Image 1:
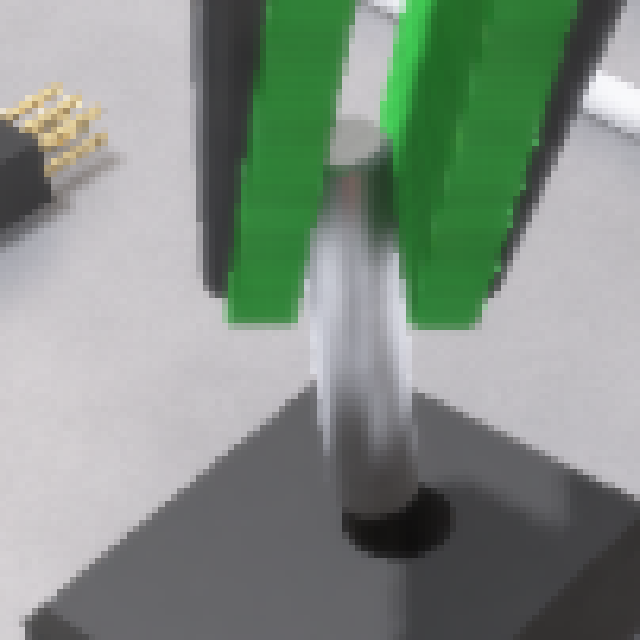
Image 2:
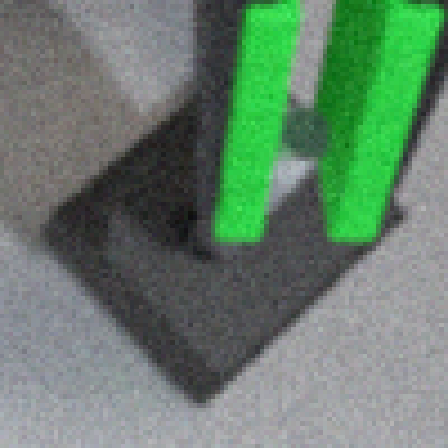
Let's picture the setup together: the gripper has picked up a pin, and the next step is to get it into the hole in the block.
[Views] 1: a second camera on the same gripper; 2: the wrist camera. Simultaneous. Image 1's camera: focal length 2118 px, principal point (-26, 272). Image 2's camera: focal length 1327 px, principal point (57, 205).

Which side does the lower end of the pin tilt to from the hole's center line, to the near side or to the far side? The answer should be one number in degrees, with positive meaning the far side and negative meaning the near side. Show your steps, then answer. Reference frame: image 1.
If it were straight, the pin would be seen about 46° from end-on
It's seen about 46° from end-on
Its back end leans 46 - 46 = 0°
Final answer: 0
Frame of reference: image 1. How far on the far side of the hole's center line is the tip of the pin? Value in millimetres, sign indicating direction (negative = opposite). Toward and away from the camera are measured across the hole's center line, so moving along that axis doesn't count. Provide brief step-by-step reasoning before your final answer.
Image 1: lower end at (373, 489), hole at (397, 519)
Image 2: lower end at (221, 231), hole at (204, 230)
Let g be the gap along the axis, d the offset away from image 1's camera, and s the offset to the right in image 1
s ≈ -1.6 mm
In image 1 it looks 2.4 mm out along the axis: 0.71 g + 0.71 d = 2.4
In image 2 it looks 1.3 mm out along the axis: 0.42 g - 0.76 d - 0.5 s = 1.3
Solving: g = 2.6 mm, d = 0.8 mm
Final answer: 0.8
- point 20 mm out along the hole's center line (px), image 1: (380, 324)
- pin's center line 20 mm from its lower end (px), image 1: (354, 290)
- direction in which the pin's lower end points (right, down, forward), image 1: [0.18, 0.78, 0.60]
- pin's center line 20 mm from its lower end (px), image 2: (267, 175)
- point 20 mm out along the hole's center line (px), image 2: (247, 176)
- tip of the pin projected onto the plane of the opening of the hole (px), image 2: (216, 237)
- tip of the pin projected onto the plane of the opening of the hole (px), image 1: (376, 513)
